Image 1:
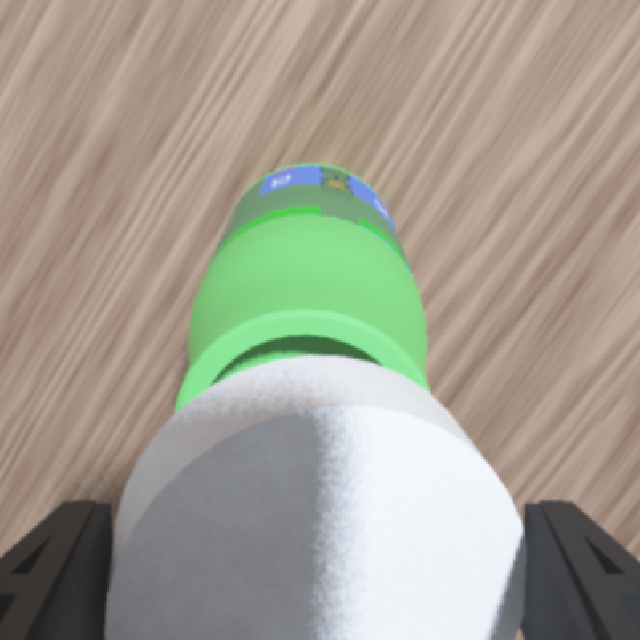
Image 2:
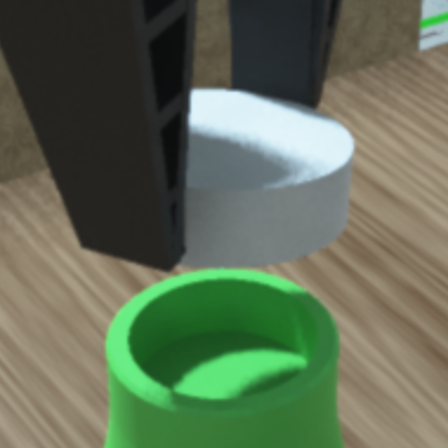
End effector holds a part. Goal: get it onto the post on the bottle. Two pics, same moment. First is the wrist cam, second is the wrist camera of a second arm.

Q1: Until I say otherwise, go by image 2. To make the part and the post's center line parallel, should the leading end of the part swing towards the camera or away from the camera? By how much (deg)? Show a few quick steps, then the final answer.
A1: Leading end at (212, 210)
10 mm back along its center line: (215, 157)
If it were straight, that would be at (212, 162)
The difference has a component of 5.4 px away from the camera
At about 3.09 px/mm, that's 5.4 / 3.09 = 1.7 mm
Its tail end leans asin(1.7 / 10) = 10° that way, so its leading end points towards the camera
Final answer: away, 10 deg
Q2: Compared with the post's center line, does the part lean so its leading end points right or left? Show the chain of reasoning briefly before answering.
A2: Leading end at (212, 210)
10 mm back along its center line: (215, 157)
If it were straight, that would be at (212, 162)
The difference has a component of 3.2 px right
At about 5.86 px/mm, that's 3.2 / 5.86 = 0.5 mm
Its tail end leans asin(0.5 / 10) = 3° that way, so its leading end points left
Final answer: left
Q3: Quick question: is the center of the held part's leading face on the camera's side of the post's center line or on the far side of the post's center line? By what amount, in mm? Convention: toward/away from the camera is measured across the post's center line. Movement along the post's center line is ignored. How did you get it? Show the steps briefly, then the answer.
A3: Image 2: leading end at (212, 210), post at (224, 335)
Image 1: leading end at (305, 531), post at (304, 436)
Let g be the gap along the axis, d the offset away from image 2's camera, and s the offset to the right in image 2
s ≈ -1.8 mm
In image 2 it looks 21.9 mm out along the axis: 0.78 g + 0.63 d = 21.9
In image 1 it looks 0.5 mm across the axis (right is positive): 0.88 d + 0.48 s = 0.5
Solving: g = 26.8 mm, d = 1.5 mm
Final answer: far side, 1.5 mm
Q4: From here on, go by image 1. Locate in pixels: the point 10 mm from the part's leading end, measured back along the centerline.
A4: (320, 583)
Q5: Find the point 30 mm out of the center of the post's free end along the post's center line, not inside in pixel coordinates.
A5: (301, 562)
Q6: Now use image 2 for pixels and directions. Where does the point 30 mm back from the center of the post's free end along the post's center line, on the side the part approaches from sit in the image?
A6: (222, 200)
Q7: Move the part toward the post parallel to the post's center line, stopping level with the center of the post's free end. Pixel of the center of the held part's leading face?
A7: (214, 330)
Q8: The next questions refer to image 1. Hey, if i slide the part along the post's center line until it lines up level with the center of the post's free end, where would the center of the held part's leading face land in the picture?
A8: (308, 423)
